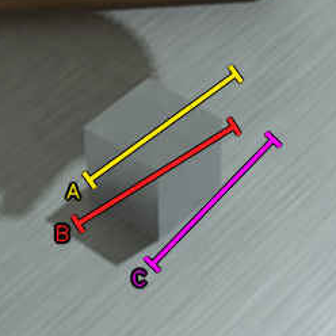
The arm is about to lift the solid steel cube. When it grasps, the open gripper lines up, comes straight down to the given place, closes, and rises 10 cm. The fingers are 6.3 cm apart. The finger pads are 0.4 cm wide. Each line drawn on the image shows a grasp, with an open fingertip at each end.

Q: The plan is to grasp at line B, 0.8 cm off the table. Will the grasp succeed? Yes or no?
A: Yes
